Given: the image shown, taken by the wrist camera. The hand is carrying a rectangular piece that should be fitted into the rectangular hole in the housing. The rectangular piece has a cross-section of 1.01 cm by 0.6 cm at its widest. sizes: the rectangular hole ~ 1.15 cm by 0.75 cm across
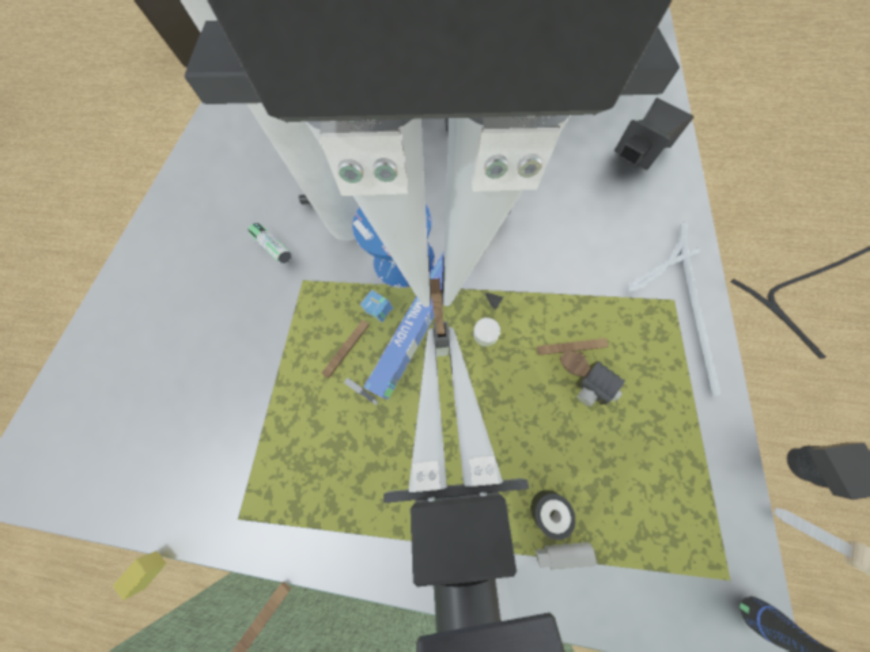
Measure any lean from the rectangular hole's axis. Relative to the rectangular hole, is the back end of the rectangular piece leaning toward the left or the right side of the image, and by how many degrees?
Toward the left side, 2 degrees
